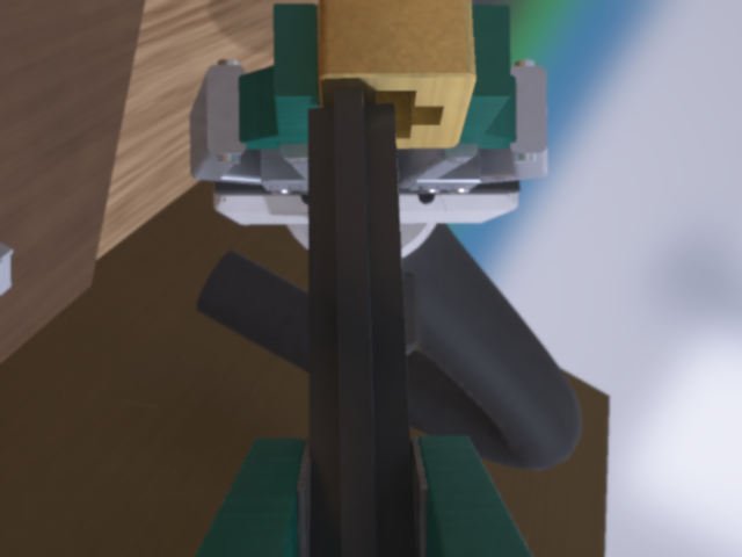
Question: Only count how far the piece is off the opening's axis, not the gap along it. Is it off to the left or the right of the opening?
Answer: left

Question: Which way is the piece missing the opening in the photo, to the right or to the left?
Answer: It's missing it to the left.

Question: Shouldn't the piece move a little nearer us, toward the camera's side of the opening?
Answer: No

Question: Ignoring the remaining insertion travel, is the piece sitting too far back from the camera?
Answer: No.

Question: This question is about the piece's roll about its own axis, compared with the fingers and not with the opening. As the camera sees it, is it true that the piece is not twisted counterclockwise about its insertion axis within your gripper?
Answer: No

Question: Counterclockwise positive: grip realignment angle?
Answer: -5°

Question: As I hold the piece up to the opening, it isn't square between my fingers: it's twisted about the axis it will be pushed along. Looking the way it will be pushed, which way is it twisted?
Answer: Counterclockwise

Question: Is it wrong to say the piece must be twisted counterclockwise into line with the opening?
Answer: Yes

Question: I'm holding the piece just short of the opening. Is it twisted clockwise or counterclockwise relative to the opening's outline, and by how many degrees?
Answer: Counterclockwise, 5 degrees.
